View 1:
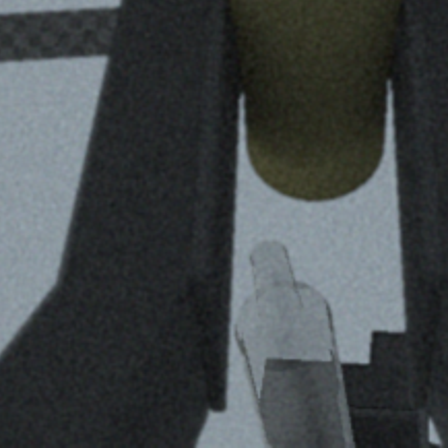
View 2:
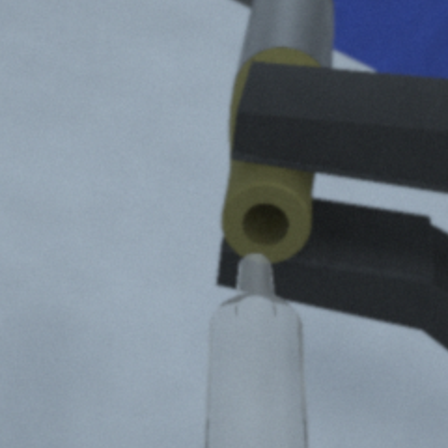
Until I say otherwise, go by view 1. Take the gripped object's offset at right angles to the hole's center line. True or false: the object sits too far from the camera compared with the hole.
True
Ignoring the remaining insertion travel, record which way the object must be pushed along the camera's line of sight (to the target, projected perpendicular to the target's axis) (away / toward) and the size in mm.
Toward, 0.7 mm
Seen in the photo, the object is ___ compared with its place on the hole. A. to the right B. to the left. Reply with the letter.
B
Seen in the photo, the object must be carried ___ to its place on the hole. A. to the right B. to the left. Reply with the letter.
A
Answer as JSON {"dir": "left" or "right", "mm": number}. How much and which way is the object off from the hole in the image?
{"dir": "left", "mm": 4.3}
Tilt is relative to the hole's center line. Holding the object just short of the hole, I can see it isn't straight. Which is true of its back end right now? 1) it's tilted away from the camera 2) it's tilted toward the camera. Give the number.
2
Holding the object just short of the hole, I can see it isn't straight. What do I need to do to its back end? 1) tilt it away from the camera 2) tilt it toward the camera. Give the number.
1
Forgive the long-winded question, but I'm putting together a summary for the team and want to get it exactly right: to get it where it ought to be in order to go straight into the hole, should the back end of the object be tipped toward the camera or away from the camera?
Away
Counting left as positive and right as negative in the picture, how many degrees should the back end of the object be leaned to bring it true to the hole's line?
6°
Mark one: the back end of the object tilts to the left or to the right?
right
